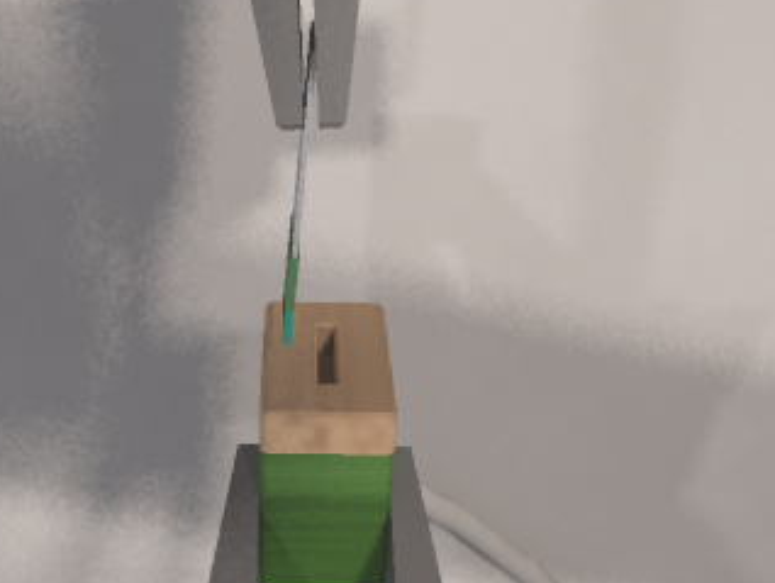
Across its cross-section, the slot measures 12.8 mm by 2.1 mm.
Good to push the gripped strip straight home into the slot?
Not yet. Swing the gripped strip's rear end 4° left, pivoting on its tip. Move the gripped strip 4 mm right. Then guide it straight in.

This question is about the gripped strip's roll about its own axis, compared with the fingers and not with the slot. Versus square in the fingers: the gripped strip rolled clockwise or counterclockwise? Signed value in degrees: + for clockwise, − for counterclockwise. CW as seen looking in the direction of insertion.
0
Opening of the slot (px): [326, 352]
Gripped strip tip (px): [286, 319]
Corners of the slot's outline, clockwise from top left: [316, 324], [334, 325], [337, 383], [317, 382]
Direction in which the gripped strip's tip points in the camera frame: [-0.09, 0.86, 0.51]
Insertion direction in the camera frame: [-0.02, 0.85, 0.53]
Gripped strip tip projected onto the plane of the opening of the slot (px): [286, 351]
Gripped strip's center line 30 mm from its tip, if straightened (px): [290, 43]
